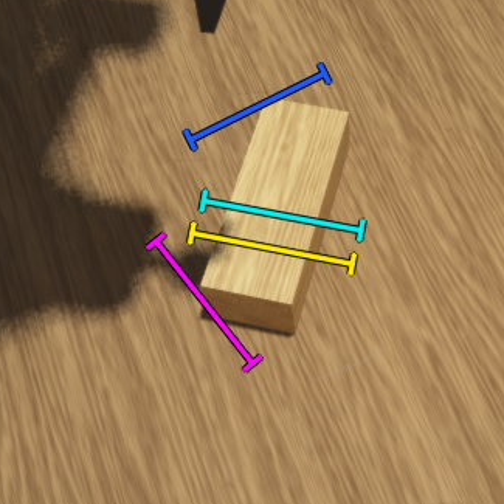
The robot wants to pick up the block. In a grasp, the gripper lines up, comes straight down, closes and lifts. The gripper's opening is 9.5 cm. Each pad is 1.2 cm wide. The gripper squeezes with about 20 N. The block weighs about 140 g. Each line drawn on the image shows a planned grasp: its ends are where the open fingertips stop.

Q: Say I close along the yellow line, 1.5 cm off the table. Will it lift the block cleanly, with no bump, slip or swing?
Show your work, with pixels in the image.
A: Open fingertips: (192, 233) and (352, 263)
Way in: clear.
The fingers overlap it by 2.0 cm from their tips.
Width at the pads: 5.0 cm
Once gripped, the pads press on it head-on.
Weight: about 140 g
Center of mass: (280, 211), 2.4 cm horizontally from the middle of where it's gripped
The pads can hold that.
Answer: Yes.
